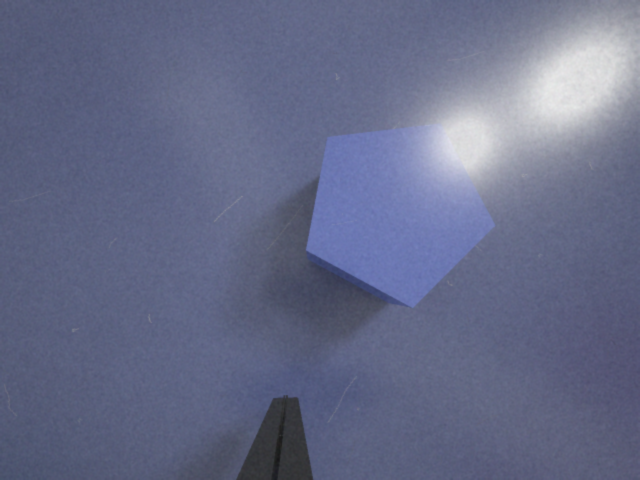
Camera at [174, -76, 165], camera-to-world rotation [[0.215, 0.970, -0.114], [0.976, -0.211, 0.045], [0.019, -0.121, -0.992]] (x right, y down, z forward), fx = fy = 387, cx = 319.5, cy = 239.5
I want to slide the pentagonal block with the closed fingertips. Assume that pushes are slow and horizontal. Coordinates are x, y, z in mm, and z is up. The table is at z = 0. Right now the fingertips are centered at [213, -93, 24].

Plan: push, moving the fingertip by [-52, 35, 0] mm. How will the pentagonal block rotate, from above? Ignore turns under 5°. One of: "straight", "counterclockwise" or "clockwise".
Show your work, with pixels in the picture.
The push goes from [286, 408] to [350, 241].
In the picture, it goes mostly up.
The center of mass is at [385, 217].
The push's line passes left of the center of mass.
Pushing up, left of the center of mass, turns it clockwise.
Answer: clockwise

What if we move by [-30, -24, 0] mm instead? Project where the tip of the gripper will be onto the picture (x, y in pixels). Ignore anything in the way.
[201, 337]

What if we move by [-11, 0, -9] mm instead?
[282, 370]

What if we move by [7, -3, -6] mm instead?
[282, 425]
